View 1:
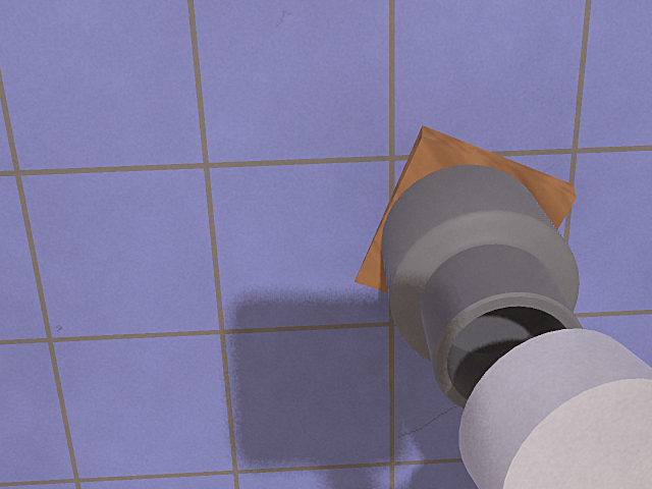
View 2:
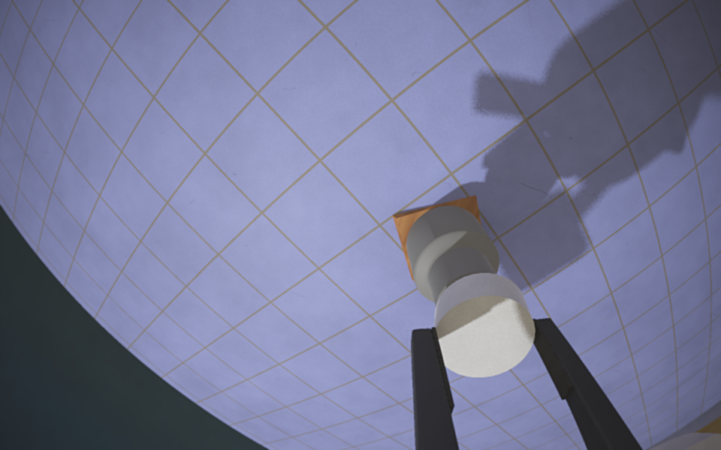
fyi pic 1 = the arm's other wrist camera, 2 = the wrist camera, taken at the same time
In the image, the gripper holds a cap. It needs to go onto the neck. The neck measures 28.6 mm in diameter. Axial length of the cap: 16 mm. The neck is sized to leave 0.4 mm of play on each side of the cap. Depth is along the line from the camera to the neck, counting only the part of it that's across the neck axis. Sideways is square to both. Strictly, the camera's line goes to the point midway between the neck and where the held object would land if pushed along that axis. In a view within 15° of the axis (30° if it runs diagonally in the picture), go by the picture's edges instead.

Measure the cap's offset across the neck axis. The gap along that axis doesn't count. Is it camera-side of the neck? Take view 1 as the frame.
No.

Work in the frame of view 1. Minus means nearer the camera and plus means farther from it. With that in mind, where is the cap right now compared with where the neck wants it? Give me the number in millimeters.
+3.9 mm

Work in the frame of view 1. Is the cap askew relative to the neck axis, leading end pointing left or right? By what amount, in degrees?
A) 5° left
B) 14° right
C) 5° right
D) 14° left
D

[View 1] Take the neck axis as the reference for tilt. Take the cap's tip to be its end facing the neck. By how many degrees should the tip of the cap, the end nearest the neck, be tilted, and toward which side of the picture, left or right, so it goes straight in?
14° to the right

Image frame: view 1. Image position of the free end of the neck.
(510, 360)

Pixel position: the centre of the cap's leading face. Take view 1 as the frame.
(551, 417)

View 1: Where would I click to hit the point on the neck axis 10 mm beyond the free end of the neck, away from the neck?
(524, 394)

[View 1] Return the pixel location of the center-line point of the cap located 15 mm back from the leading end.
(603, 475)

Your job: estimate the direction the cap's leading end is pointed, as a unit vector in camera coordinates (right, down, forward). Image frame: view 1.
[-0.23, -0.34, 0.91]

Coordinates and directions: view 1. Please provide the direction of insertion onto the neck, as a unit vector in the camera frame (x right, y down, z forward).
[0.00, -0.43, 0.90]

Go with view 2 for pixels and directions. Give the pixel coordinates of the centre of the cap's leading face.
(480, 314)

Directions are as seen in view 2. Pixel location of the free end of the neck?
(471, 302)

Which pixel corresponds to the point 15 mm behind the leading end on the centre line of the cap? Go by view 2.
(484, 339)

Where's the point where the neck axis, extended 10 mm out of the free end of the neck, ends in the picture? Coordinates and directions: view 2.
(478, 318)

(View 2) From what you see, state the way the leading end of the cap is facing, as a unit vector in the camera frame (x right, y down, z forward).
[0.21, -0.32, 0.92]

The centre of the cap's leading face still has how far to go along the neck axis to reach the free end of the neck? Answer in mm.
13.0 mm

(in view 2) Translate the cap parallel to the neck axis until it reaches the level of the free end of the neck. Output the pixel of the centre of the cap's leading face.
(471, 292)

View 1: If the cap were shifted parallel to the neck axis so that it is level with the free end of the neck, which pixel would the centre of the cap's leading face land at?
(530, 370)

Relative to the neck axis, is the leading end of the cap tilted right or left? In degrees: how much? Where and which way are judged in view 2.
right, 8°

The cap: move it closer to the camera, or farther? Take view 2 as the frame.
Farther
